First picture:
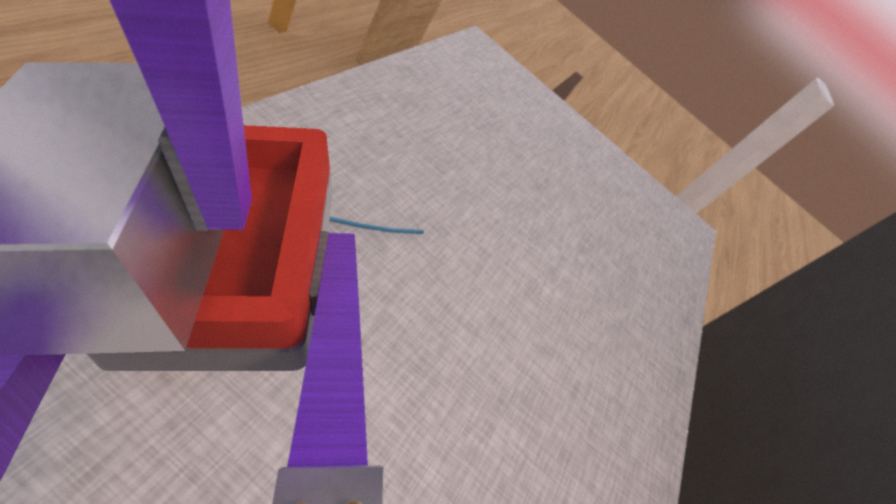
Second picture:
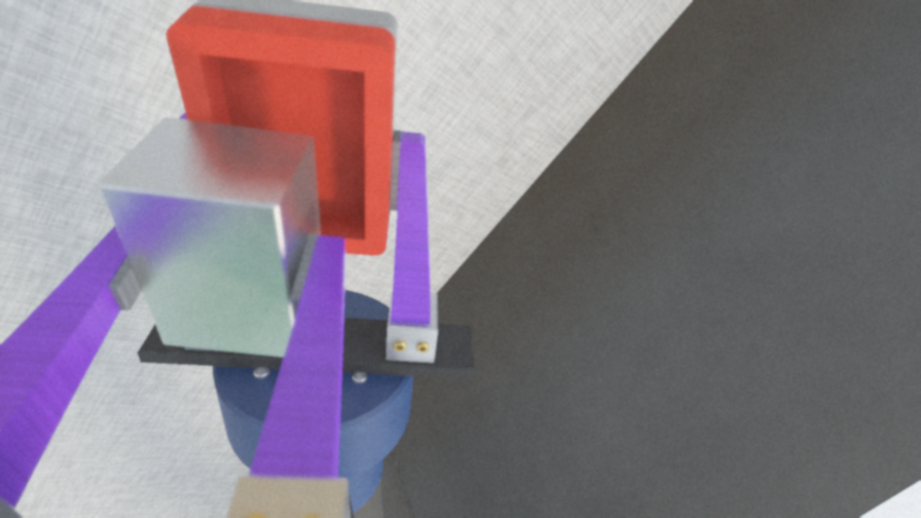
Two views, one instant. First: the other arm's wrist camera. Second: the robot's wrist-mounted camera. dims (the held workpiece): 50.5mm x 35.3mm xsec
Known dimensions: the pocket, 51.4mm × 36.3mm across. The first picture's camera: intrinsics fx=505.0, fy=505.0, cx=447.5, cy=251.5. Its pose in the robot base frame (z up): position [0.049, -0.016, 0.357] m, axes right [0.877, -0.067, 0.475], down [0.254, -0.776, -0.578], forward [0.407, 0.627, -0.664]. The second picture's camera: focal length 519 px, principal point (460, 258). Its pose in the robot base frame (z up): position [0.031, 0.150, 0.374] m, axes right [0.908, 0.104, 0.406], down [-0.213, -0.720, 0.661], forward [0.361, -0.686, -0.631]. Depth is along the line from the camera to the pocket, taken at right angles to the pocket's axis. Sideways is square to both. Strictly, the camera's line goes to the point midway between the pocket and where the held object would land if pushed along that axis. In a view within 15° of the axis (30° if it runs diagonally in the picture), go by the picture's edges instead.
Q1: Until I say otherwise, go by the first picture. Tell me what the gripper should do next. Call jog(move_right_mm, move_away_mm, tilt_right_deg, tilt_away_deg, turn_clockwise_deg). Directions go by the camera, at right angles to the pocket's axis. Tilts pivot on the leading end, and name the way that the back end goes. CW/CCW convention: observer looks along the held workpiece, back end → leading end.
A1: jog(18.0, 7.3, 2, -3, 0)
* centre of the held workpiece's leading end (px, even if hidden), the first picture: (135, 250)
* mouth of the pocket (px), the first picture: (211, 206)
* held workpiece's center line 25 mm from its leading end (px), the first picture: (74, 158)
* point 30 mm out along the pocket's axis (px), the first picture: (171, 98)
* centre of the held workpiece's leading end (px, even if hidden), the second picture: (255, 209)
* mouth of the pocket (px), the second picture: (294, 160)
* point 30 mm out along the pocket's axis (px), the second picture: (265, 237)
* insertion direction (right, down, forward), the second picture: [-0.02, -0.69, 0.72]
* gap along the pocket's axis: 2 mm
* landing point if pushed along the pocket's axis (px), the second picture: (256, 204)
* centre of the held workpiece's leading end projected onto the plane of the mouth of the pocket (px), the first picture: (138, 256)
